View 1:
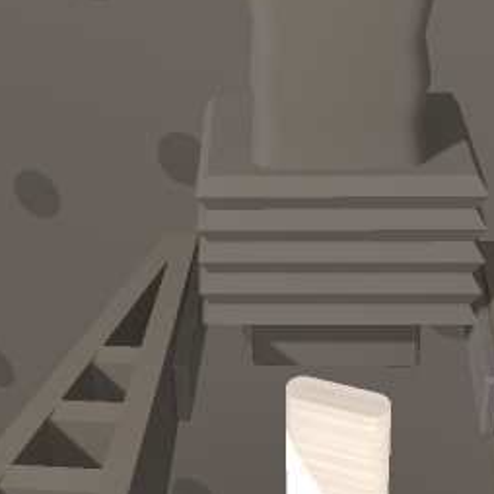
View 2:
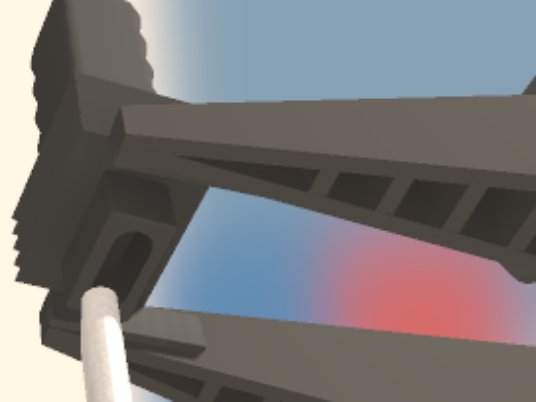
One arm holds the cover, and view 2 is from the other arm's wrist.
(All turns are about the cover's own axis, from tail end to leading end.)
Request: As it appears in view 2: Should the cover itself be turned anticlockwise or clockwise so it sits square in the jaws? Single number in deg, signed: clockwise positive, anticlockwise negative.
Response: -3.2
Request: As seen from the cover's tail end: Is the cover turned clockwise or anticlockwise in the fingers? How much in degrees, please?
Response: anticlockwise, 3.2°
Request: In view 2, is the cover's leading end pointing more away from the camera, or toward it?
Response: toward
